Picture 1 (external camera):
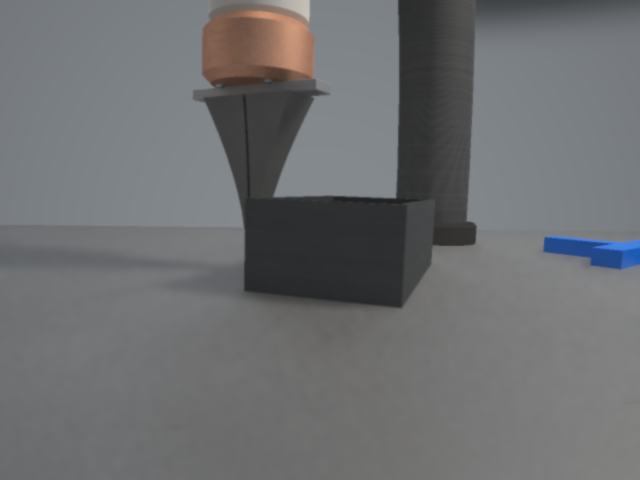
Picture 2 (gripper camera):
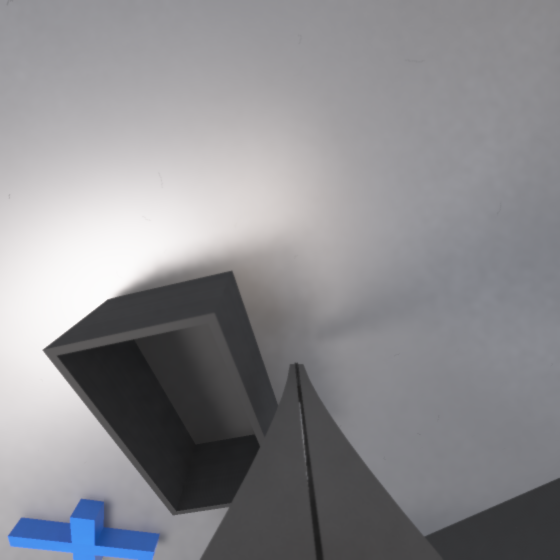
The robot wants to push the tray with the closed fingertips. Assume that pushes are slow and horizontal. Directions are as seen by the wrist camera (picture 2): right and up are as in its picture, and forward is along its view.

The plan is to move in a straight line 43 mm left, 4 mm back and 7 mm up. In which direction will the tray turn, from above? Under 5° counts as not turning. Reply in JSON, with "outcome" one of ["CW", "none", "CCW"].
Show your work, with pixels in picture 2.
The push goes from [296, 370] to [216, 359].
In picture 2, it goes mostly left.
The center of mass is at [203, 393]. Projected to the push's height, it's at [200, 401].
The push's line passes above the center of mass.
Pushing left, above the center of mass, turns it counterclockwise.
Answer: {"outcome": "CCW"}
